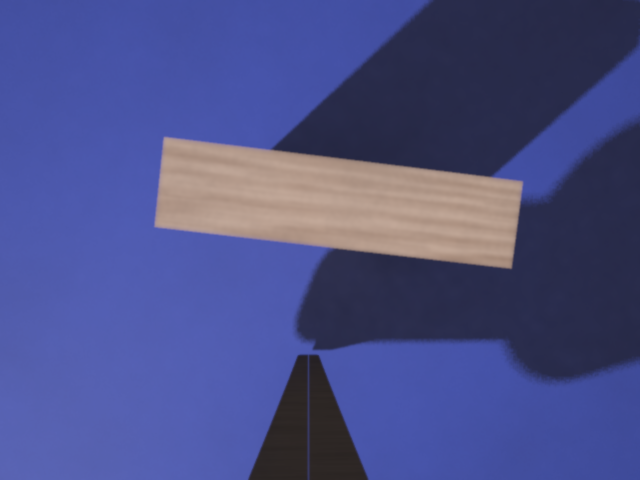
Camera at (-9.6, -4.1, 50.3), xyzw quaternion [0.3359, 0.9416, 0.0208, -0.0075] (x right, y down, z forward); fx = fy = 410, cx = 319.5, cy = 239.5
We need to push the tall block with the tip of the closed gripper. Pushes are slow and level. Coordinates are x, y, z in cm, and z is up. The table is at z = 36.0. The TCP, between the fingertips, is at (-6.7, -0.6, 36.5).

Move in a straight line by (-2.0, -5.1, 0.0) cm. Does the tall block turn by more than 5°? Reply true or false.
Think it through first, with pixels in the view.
The push goes from (308, 359) to (256, 205).
In the view, it goes mostly up.
The center of mass is at (330, 211). Projected to the push's height, it's at (325, 214).
The push's line passes left of the center of mass.
Pushing up, left of the center of mass, turns it clockwise.
Answer: true
